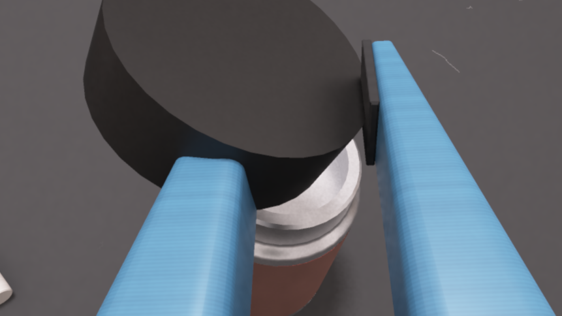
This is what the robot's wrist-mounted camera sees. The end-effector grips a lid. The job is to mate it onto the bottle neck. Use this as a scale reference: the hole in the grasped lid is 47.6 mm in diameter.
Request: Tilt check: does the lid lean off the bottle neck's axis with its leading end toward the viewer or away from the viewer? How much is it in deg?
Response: toward, 7°
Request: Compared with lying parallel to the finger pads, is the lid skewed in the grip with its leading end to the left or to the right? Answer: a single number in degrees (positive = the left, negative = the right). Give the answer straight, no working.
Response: 31
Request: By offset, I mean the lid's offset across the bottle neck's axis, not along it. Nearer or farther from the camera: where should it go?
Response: farther
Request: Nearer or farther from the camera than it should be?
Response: nearer
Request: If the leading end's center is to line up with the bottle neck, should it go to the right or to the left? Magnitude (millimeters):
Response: right, 17.9 mm
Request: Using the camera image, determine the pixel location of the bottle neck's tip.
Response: [285, 155]
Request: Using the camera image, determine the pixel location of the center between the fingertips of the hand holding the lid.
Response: [313, 75]
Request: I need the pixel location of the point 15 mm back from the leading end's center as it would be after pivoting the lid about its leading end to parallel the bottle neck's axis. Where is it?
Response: [220, 48]
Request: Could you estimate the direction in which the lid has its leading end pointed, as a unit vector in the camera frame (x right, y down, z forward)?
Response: [-0.47, 0.59, 0.66]
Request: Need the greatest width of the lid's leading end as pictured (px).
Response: 258 px
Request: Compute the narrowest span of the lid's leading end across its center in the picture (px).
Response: 177 px
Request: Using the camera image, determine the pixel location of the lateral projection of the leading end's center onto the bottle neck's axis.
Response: [309, 53]
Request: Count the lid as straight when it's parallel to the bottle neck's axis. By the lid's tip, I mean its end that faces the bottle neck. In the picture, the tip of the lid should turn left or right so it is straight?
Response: right
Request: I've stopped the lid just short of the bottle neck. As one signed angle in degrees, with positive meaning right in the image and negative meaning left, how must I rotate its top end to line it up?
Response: -18°
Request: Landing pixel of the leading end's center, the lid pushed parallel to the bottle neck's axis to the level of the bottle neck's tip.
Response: [214, 200]
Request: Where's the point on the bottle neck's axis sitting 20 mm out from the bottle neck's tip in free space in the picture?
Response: [295, 114]
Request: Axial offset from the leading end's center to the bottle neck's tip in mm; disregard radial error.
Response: 42.5 mm
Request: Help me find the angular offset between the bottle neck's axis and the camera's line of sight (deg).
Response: 34°
